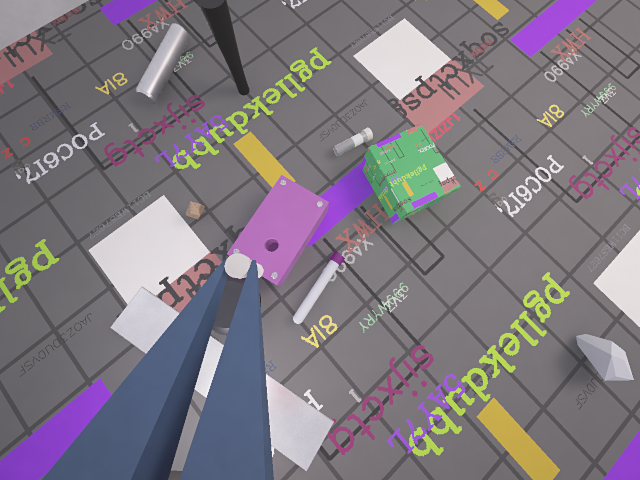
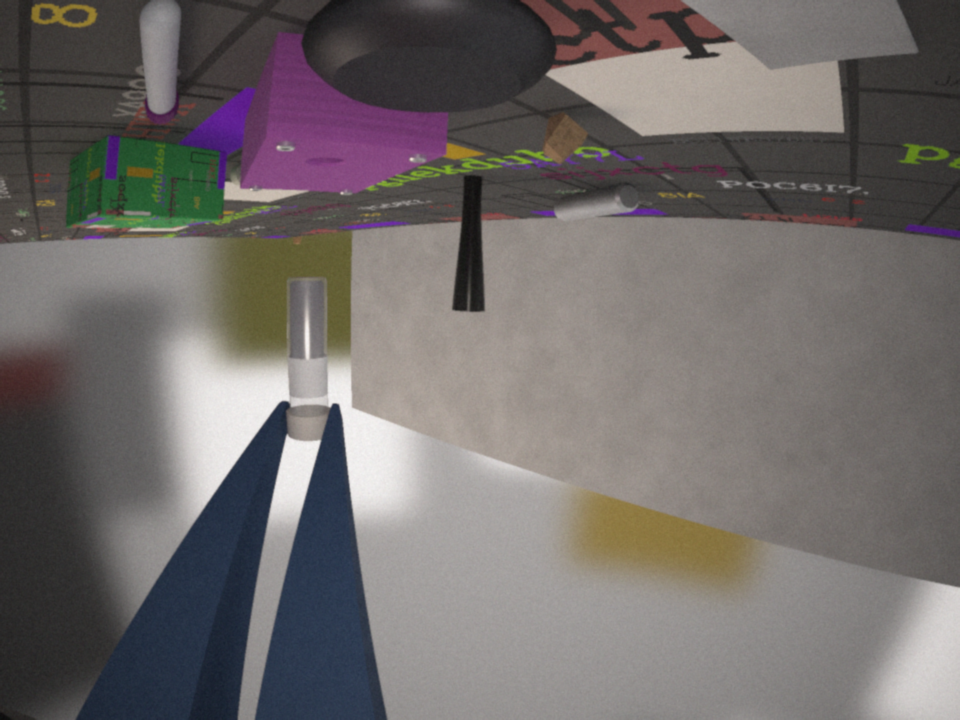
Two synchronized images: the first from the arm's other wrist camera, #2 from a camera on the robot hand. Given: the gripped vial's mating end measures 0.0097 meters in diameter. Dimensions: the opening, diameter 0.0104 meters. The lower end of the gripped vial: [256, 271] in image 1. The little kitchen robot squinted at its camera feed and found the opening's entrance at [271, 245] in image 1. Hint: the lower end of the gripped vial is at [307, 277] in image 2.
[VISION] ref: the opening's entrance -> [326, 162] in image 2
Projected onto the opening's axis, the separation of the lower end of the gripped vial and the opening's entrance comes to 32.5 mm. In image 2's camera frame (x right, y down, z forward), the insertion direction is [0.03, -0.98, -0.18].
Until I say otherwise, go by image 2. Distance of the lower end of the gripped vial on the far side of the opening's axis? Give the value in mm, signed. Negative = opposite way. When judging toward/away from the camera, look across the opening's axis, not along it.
-22.3
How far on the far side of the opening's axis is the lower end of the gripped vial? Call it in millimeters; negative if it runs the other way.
-22.3
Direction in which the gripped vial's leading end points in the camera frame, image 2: [0.04, -0.98, -0.19]
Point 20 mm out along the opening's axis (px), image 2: [323, 231]
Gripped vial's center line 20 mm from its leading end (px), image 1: [247, 268]
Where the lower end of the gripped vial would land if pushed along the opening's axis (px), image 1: [266, 273]
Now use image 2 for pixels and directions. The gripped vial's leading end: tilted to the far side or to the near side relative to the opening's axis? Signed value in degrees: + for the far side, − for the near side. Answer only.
-0.4
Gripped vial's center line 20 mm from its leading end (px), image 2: [307, 360]
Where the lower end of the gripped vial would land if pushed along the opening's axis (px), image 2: [312, 142]
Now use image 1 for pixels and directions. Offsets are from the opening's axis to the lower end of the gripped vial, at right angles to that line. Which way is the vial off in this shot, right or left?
It's off to the left.
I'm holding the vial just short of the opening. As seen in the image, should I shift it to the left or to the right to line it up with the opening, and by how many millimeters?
To the right, 3.3 mm
